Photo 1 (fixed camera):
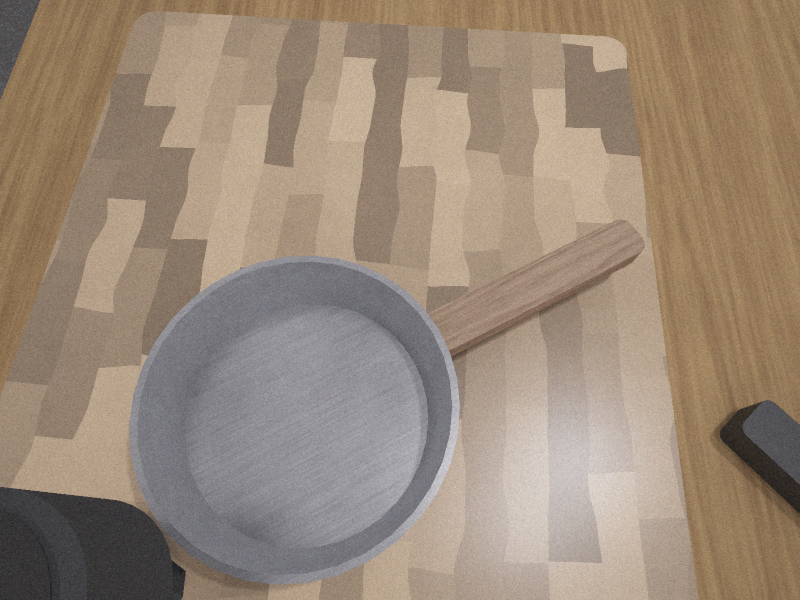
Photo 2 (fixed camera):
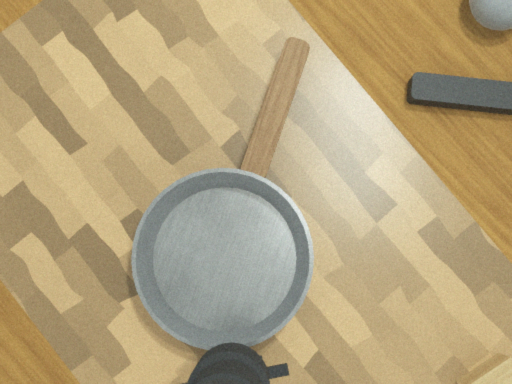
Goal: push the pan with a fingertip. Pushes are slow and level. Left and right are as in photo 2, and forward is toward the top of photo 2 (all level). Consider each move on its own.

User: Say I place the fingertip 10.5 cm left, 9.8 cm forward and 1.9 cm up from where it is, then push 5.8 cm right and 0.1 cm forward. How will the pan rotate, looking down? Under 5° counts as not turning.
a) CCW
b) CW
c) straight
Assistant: c

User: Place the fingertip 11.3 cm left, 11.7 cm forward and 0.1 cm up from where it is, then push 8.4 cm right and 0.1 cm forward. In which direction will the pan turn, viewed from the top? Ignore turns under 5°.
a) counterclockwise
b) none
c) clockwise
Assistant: c

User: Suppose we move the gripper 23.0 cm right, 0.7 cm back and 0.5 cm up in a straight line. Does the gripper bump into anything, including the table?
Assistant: Yes
